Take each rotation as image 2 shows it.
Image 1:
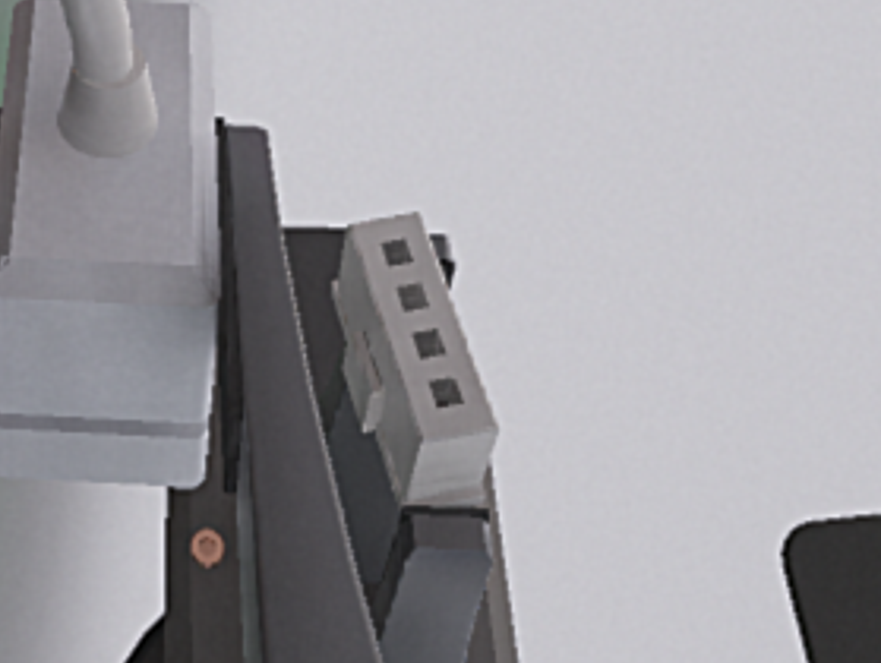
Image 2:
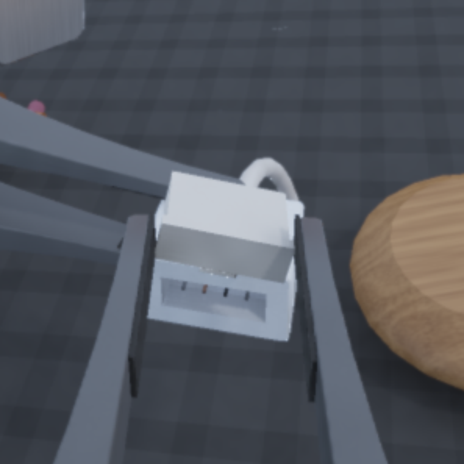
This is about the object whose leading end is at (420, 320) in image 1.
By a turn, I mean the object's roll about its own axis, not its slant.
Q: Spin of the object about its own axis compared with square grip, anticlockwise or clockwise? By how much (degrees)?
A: 13° clockwise
